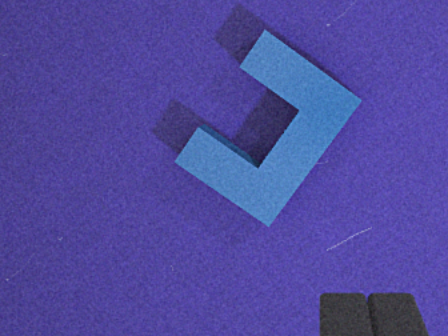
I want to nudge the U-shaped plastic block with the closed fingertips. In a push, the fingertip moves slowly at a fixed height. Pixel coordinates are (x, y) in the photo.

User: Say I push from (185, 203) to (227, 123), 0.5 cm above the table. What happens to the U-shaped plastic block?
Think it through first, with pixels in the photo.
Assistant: In the photo, it goes mostly up.
The center of mass is at (275, 134).
The push's line passes left of the center of mass.
Pushing up, left of the center of mass, turns it clockwise.
Answer: It slides, and turns clockwise by about 30° (seen from above).
